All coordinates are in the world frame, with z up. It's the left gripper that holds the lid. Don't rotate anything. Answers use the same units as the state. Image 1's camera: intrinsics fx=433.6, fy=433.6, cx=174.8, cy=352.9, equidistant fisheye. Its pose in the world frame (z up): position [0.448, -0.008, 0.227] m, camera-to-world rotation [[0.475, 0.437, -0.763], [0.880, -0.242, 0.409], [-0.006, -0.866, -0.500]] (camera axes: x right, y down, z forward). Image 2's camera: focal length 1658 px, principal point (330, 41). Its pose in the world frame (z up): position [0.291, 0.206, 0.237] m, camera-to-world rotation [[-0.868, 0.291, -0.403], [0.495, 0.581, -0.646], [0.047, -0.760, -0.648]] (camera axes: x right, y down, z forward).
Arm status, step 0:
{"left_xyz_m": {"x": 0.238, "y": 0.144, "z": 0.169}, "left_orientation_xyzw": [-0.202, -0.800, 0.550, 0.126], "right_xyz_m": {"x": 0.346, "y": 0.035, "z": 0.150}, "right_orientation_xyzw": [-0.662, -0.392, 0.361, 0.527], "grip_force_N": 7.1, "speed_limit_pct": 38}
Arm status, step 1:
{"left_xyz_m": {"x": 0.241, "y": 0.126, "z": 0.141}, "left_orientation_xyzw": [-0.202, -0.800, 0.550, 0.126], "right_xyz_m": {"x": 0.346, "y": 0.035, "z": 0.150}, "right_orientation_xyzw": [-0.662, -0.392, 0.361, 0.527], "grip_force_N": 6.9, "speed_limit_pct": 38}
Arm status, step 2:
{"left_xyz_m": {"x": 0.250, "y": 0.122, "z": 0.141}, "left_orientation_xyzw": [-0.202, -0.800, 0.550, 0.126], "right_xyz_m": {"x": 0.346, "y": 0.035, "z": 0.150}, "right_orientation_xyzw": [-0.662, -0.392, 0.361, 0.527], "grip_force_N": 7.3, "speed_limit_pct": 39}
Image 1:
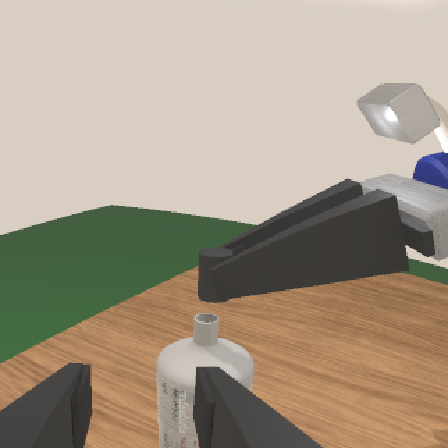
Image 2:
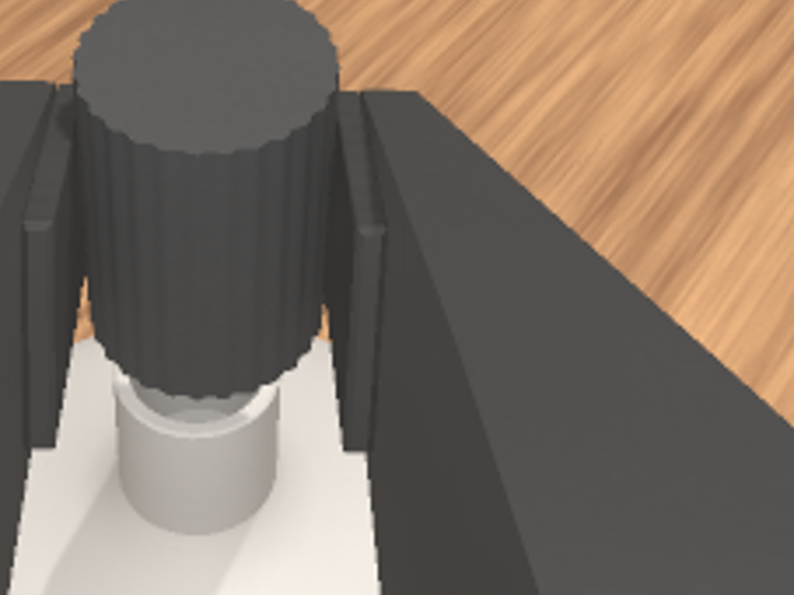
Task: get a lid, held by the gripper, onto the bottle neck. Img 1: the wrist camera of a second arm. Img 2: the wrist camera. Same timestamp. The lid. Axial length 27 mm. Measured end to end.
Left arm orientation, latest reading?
[-0.202, -0.800, 0.550, 0.126]
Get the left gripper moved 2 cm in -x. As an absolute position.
{"x": 0.230, "y": 0.122, "z": 0.141}
